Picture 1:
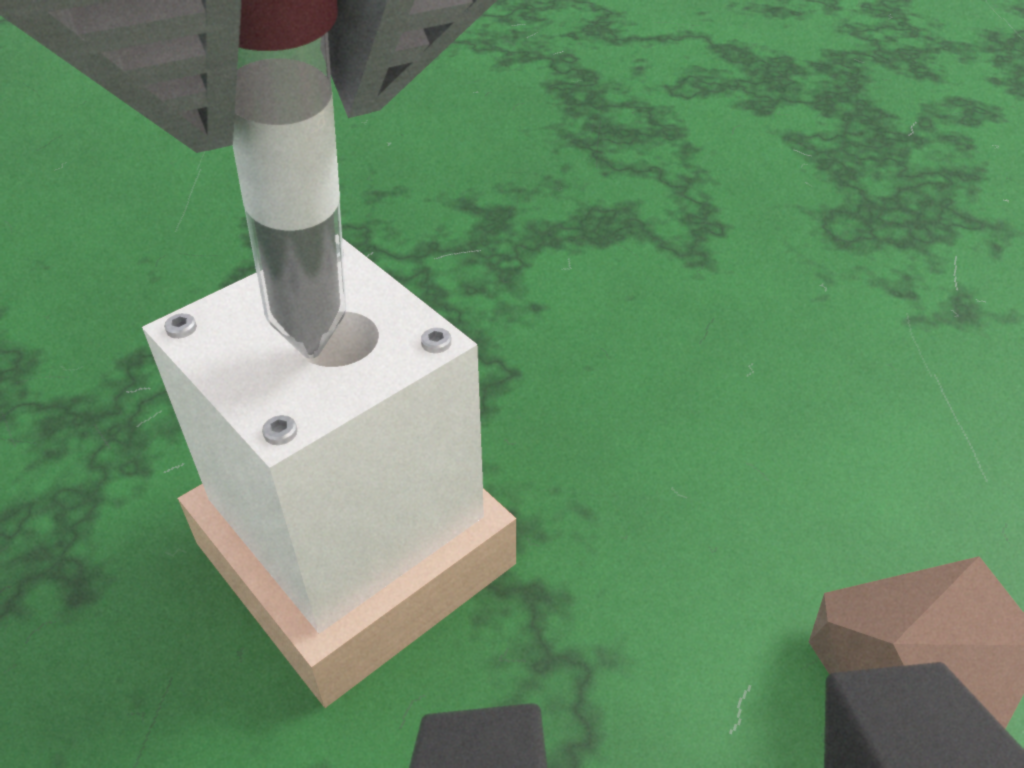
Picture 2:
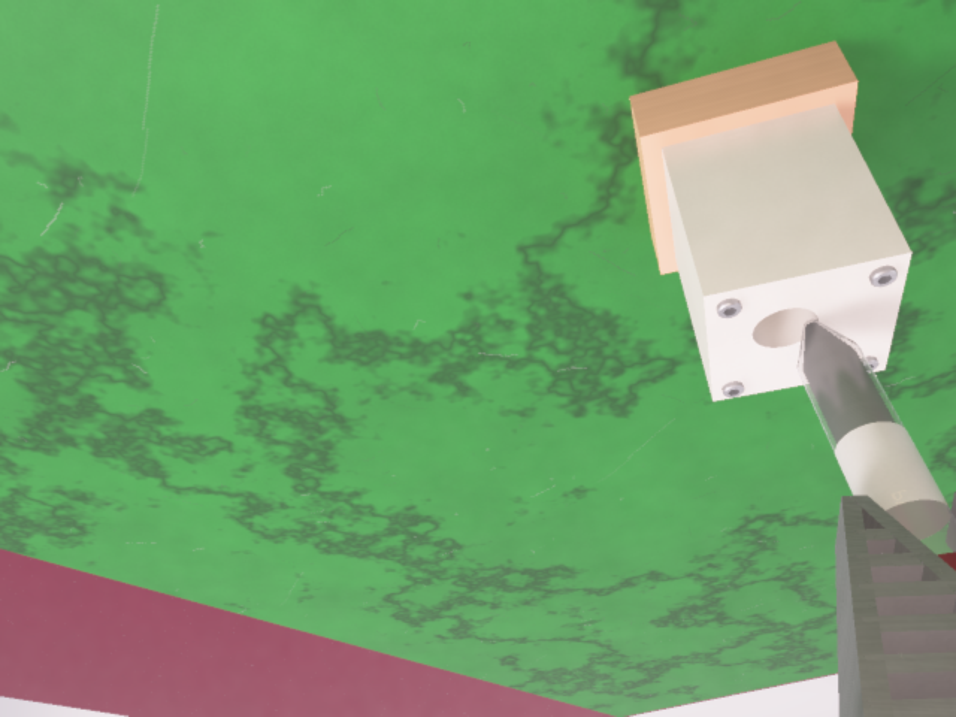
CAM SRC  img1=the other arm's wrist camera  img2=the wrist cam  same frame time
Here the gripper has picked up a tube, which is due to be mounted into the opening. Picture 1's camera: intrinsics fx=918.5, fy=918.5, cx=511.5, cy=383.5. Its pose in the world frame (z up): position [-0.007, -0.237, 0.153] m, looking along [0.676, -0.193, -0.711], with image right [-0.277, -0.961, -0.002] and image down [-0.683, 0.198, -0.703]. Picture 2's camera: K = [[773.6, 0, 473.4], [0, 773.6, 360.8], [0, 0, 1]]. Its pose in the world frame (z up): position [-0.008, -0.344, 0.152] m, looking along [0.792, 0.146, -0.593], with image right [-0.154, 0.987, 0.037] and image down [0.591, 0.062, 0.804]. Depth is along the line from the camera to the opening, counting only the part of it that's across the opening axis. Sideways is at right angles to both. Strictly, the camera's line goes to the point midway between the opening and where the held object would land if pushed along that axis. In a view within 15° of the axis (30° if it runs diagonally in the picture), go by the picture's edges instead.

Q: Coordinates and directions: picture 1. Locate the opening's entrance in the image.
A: (337, 338)
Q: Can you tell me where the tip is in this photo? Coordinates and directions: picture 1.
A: (311, 350)
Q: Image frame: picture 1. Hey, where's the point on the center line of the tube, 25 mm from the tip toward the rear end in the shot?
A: (299, 258)
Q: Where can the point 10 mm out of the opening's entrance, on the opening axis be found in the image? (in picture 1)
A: (330, 298)
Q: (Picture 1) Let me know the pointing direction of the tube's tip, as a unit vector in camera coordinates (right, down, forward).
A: [-0.10, 0.58, 0.81]
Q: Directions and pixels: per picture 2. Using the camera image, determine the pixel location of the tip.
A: (810, 324)
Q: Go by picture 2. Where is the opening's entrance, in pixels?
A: (785, 328)
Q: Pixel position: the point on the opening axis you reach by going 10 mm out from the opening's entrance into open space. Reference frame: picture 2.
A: (796, 360)
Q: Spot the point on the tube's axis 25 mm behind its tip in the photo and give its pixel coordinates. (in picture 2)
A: (847, 397)
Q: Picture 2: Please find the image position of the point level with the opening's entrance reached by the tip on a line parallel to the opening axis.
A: (810, 323)
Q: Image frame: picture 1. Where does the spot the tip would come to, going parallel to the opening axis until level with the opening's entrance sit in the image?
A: (311, 352)
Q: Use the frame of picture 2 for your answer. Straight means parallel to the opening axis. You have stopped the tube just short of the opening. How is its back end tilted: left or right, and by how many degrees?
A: Right, 4°
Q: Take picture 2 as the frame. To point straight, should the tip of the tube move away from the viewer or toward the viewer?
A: toward
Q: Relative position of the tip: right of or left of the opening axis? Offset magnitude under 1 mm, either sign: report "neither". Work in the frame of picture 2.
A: Right
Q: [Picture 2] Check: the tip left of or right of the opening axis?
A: Right
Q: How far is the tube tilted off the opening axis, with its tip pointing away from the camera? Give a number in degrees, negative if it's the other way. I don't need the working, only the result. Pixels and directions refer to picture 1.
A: 10
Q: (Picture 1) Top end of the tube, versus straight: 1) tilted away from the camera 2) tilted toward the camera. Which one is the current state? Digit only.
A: 2
